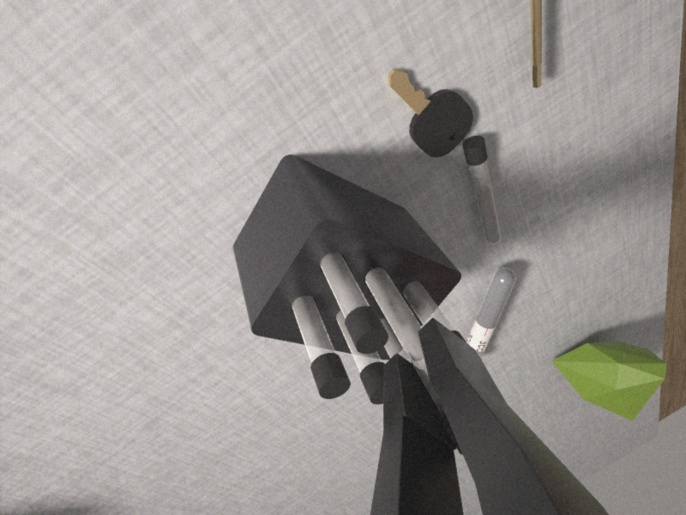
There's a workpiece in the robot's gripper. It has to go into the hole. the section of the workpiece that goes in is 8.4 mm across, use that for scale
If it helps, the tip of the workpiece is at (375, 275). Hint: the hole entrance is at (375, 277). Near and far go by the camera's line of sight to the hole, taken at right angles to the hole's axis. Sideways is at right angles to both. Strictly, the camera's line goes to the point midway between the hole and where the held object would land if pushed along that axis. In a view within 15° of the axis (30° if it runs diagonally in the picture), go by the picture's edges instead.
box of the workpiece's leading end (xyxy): [365, 267, 384, 283]
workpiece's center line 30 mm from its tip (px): (411, 335)
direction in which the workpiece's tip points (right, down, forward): [-0.33, -0.60, 0.73]
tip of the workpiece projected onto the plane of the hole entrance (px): (373, 273)
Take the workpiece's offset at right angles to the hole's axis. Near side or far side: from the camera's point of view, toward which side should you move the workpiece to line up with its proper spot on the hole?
Far side
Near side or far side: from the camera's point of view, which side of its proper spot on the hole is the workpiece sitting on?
Near side
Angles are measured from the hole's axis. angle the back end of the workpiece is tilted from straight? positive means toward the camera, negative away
-1.5°
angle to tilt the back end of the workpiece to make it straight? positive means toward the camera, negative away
+1.5°
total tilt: 1.5°
